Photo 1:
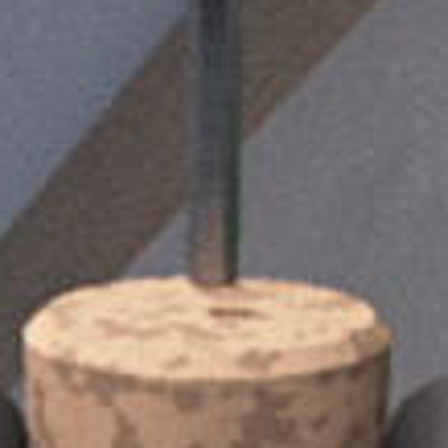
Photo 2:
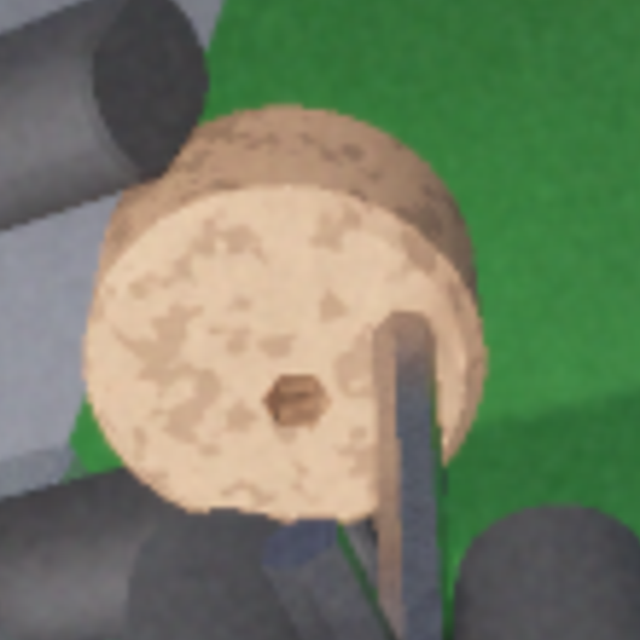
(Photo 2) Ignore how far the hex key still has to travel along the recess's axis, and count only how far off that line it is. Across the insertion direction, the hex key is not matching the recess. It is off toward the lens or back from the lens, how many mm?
Toward the lens, 6.3 mm.

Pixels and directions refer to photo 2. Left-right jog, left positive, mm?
8.3 mm
